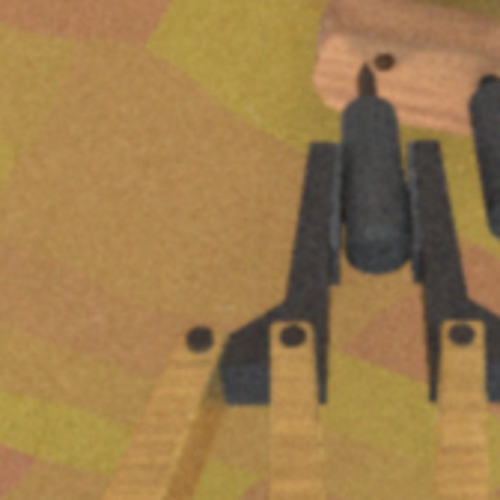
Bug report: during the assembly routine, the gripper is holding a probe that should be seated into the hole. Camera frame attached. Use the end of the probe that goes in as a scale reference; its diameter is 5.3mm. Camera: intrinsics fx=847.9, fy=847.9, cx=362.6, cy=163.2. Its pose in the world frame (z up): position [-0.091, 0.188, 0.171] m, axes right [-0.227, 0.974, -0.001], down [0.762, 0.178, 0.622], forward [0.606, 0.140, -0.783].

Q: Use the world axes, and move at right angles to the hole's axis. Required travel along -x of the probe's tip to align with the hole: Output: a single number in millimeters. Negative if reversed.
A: -0.1
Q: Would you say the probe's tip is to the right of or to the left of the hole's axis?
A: Left
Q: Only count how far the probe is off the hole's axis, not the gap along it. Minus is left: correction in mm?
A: 5.0 mm
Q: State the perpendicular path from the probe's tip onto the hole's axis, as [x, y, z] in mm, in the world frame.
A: [0.1, 5.2, 0.0]
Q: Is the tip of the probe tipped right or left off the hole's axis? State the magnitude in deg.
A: Left, 2.2°
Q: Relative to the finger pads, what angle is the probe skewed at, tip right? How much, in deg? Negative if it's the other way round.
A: -2.1
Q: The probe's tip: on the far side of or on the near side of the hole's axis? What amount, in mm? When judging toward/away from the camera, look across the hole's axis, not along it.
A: Near side, 1.4 mm
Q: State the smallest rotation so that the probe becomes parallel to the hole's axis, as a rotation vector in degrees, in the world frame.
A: [2, 1, 0]
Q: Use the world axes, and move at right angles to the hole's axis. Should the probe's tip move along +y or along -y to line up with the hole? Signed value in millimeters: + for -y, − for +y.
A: -5.2
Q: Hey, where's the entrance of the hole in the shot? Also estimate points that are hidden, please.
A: x=384, y=63
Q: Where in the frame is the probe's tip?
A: x=365, y=63
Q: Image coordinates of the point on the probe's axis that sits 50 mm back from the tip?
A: x=373, y=186
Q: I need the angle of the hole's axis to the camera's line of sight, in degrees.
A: 31.8°
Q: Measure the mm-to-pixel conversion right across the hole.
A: 3.8
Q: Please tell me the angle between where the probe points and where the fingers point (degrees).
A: 2.2°
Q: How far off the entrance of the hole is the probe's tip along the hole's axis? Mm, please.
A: 1.6 mm
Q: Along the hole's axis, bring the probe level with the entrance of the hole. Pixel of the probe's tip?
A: x=365, y=59
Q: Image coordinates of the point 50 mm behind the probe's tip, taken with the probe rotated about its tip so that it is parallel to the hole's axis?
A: x=365, y=187
